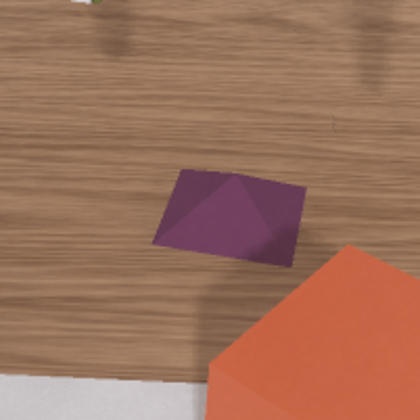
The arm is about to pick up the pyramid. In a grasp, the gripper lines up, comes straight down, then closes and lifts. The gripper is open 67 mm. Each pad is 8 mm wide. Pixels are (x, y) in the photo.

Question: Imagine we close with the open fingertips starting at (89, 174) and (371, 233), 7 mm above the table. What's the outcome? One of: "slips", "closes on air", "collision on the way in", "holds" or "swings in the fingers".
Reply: slips
